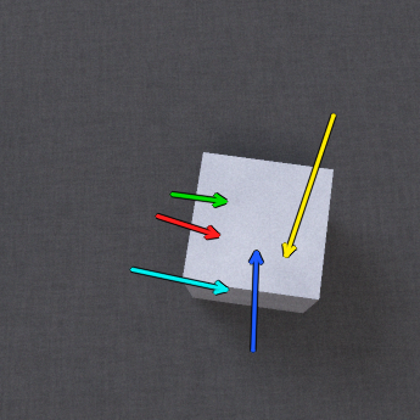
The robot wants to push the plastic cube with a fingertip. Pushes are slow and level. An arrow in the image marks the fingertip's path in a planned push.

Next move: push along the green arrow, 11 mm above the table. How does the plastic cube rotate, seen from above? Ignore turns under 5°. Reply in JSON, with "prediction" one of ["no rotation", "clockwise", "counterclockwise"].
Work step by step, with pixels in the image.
The push goes from [172, 194] to [224, 201].
In the image, it goes mostly right.
The center of mass is at [257, 239]. Projected to the push's height, it's at [255, 247].
The push's line passes above the center of mass.
Pushing right, above the center of mass, turns it clockwise.
Answer: {"prediction": "clockwise"}
